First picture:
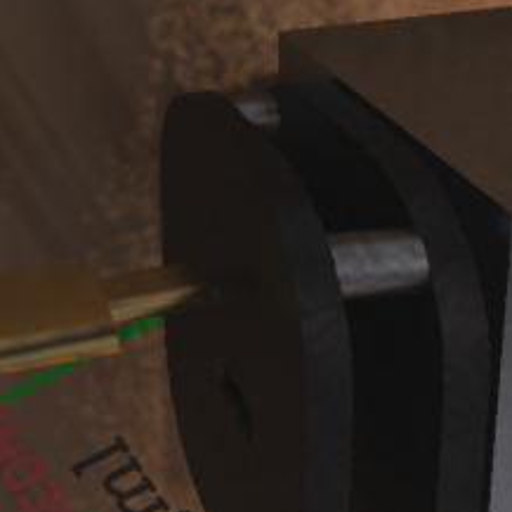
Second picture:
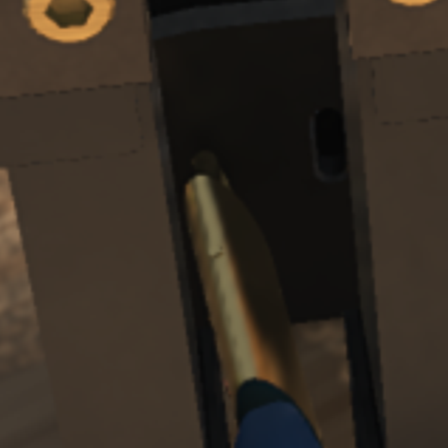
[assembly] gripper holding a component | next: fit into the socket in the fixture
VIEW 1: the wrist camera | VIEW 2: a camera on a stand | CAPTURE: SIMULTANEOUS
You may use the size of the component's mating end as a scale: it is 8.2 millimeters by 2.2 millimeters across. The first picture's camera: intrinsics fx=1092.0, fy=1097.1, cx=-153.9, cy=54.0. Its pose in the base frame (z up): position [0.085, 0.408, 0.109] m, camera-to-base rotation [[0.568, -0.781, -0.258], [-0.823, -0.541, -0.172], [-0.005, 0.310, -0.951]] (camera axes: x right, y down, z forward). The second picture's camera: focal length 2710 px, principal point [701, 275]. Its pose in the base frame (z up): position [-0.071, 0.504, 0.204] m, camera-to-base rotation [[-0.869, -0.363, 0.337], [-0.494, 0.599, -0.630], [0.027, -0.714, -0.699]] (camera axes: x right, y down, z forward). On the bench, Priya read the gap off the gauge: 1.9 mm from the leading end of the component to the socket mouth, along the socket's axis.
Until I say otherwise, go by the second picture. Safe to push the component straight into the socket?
No. Tilt the component's back end 5° to the left, pivoting on its leading end. Roll it 14° clockwise, as seen from its back end. Move the component 11.6 mm to the right and 0.6 mm toward the viewer. Then slide it straight in.
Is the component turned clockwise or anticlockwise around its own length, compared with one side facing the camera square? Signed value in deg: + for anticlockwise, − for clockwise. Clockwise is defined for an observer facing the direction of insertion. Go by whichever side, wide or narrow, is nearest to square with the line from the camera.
9
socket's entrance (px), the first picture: [234, 398]
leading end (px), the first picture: [207, 281]
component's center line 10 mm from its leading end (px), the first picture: [94, 302]
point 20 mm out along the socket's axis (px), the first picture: [12, 419]
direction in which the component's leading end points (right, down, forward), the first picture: [0.98, -0.20, -0.07]
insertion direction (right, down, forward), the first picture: [0.99, -0.11, -0.04]
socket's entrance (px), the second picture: [330, 145]
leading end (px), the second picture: [214, 179]
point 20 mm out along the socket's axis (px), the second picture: [353, 287]
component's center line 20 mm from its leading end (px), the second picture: [251, 321]
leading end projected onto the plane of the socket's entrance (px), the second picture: [212, 165]
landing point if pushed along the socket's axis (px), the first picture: [230, 279]
